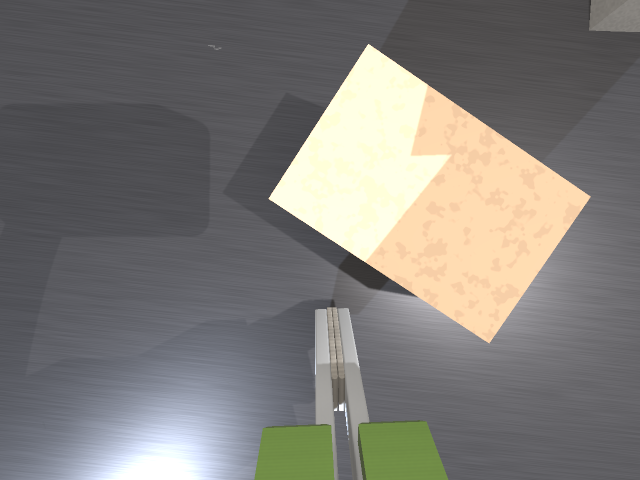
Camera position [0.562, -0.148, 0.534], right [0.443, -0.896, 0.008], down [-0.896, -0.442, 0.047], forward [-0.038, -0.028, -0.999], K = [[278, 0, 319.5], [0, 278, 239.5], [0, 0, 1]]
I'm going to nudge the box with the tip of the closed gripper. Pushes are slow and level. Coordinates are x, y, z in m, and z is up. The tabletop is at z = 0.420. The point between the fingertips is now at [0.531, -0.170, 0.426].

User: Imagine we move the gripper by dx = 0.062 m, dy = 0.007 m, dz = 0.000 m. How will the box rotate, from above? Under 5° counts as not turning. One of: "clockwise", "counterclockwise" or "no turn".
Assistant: clockwise

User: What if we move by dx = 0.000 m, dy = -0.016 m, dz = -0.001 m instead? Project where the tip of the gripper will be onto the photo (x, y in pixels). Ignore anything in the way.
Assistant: [368, 338]

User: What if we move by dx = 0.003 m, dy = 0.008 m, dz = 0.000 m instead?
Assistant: [317, 305]
